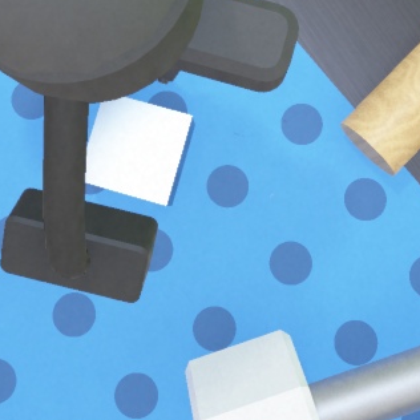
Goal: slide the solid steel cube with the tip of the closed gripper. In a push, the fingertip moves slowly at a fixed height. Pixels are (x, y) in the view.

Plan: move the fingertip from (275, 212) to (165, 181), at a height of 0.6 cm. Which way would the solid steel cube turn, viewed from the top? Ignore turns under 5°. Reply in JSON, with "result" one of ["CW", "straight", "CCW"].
{"result": "CW"}
